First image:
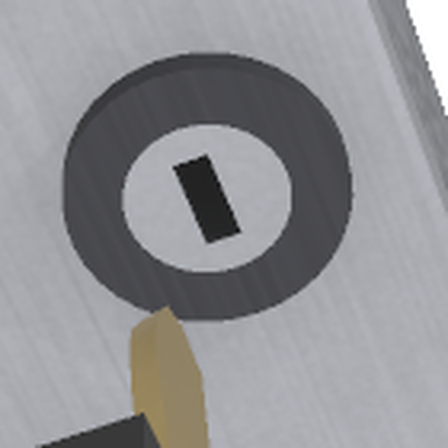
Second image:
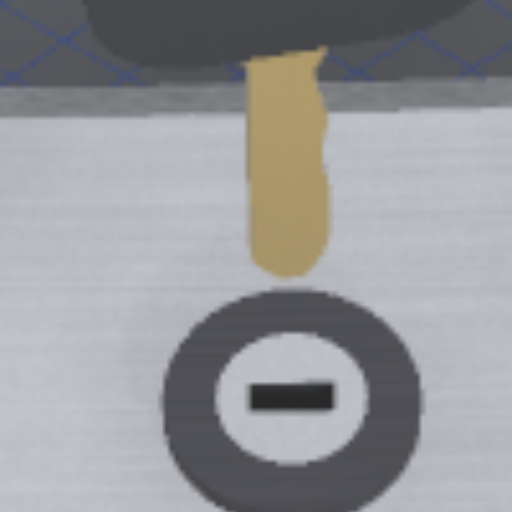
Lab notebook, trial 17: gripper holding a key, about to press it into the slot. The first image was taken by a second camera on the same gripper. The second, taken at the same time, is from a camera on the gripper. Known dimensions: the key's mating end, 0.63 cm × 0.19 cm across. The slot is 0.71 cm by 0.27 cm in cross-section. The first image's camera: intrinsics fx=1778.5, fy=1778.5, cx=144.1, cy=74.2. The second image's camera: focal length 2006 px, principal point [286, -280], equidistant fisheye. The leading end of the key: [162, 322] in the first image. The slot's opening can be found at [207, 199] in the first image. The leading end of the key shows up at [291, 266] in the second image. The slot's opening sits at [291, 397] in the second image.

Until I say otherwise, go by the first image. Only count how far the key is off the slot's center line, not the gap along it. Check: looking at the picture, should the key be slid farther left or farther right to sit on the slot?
Farther right

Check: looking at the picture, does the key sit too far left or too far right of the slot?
Too far left

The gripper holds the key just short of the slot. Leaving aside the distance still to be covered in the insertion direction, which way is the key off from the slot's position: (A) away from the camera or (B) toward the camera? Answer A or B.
A

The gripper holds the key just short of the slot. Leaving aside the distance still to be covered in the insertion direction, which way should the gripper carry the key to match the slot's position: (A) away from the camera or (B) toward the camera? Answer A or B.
B

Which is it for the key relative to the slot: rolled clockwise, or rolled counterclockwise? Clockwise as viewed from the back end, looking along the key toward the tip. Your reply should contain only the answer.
Counterclockwise

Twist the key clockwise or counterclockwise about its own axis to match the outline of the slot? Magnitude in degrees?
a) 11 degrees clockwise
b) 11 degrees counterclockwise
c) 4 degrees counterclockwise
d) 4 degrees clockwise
a
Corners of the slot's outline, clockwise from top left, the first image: [172, 166], [207, 153], [241, 232], [206, 244]
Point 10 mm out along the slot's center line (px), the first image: [213, 273]
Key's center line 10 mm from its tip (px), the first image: [168, 411]
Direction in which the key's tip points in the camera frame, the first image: [-0.03, -0.41, 0.91]
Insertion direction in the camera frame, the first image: [-0.01, -0.43, 0.90]
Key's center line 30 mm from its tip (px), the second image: [293, 29]
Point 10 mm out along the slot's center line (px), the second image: [289, 335]
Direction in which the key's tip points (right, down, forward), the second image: [0.00, 0.73, 0.69]
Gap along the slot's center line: 14.3 mm
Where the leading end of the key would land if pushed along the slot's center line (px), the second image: [293, 358]
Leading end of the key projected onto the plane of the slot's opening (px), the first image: [159, 213]
